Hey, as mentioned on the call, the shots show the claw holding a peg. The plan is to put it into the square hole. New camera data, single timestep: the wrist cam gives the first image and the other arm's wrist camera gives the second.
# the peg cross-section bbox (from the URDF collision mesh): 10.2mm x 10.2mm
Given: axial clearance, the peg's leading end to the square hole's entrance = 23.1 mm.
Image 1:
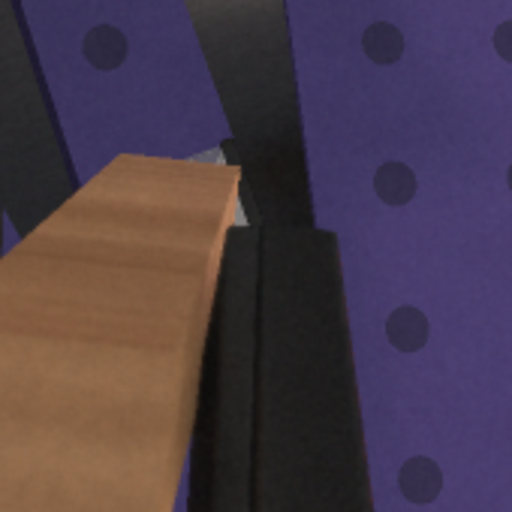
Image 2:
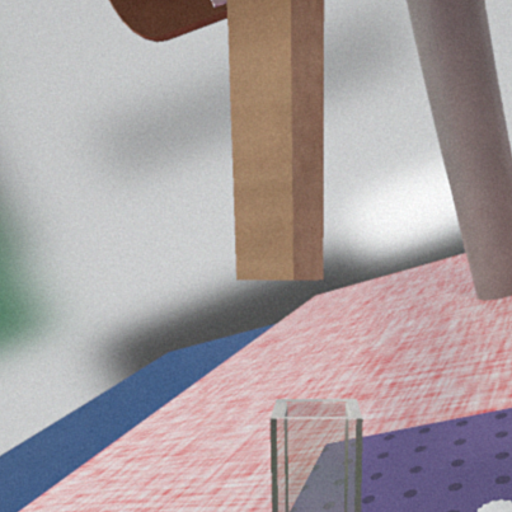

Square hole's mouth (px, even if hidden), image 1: [162, 279]
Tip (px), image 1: [174, 219]
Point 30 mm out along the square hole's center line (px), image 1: [134, 339]
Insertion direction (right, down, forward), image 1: [0.03, 0.00, 1.00]
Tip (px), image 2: [280, 279]
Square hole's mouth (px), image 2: [316, 408]
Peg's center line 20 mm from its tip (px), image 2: [278, 144]
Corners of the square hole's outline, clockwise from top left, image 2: [287, 401], [345, 401], [348, 416], [284, 416]
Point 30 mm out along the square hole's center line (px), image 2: [316, 237]
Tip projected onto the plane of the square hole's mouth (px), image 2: [283, 418]
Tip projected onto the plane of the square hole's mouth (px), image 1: [190, 189]

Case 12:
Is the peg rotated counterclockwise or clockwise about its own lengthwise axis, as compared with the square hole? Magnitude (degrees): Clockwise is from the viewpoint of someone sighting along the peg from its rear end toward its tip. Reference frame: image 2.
27° clockwise

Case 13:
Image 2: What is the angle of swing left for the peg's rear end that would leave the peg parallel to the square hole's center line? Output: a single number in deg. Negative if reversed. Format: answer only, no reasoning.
0

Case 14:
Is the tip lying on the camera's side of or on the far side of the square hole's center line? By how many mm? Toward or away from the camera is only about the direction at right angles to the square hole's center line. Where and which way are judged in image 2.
7.1 mm to the camera's side

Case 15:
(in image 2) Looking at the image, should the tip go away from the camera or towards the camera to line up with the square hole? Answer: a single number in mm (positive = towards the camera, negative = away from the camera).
-7.1

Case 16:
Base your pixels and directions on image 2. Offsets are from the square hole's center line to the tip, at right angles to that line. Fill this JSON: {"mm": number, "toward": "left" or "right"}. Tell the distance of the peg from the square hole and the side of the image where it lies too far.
{"mm": 5.9, "toward": "left"}

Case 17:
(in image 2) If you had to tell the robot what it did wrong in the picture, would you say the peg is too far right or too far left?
I'd say it's too far left.

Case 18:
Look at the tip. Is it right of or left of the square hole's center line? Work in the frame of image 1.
Right
